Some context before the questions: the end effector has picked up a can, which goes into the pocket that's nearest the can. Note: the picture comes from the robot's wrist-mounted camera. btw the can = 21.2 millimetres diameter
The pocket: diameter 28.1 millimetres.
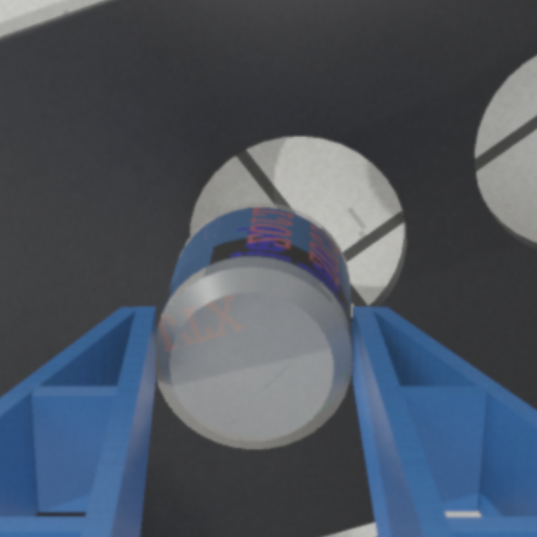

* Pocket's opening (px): [297, 243]
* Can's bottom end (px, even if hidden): [262, 280]
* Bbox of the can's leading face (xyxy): [193, 213, 333, 344]
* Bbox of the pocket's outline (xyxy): [189, 137, 405, 342]
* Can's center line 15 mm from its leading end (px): [256, 328]
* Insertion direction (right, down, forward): [0.02, -0.39, 0.92]
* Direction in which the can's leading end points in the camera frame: [0.07, -0.40, 0.91]
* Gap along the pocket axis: 11 mm
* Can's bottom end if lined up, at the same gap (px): [299, 273]
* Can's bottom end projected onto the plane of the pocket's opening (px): [263, 250]
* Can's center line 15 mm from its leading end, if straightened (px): [262, 327]

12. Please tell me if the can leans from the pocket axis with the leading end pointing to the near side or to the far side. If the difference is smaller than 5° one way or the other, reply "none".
none

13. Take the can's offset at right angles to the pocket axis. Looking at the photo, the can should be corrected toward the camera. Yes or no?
Yes

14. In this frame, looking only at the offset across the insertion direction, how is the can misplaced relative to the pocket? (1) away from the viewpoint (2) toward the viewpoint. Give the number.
1

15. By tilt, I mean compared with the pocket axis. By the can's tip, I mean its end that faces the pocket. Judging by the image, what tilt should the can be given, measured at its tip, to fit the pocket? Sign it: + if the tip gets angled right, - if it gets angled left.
-2.6°

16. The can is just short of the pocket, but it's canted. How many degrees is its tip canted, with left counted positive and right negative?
-2.6°
